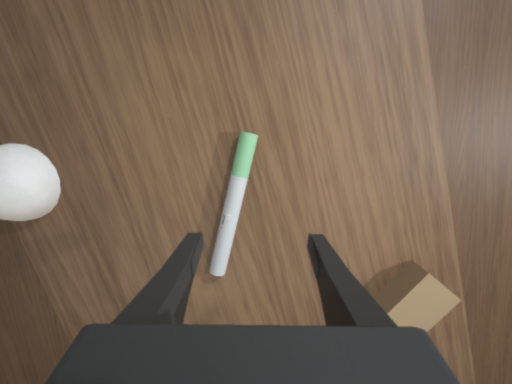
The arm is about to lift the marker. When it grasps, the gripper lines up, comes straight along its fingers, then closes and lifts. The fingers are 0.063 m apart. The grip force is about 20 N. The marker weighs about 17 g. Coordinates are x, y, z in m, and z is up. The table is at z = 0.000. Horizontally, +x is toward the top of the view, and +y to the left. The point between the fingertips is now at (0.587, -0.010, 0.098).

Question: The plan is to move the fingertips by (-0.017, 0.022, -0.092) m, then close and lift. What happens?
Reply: It's held firmly, and lifts cleanly.

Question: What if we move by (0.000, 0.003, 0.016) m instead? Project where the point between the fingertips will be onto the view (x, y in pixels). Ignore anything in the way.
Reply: (249, 250)

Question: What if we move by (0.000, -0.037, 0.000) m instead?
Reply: (317, 239)

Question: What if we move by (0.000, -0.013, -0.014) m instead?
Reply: (274, 231)

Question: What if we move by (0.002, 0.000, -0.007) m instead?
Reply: (255, 232)

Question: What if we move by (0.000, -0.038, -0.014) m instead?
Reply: (313, 231)

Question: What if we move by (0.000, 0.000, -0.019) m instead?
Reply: (255, 228)

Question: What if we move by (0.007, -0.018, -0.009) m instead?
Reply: (284, 222)

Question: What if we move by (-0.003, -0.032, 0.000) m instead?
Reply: (307, 244)
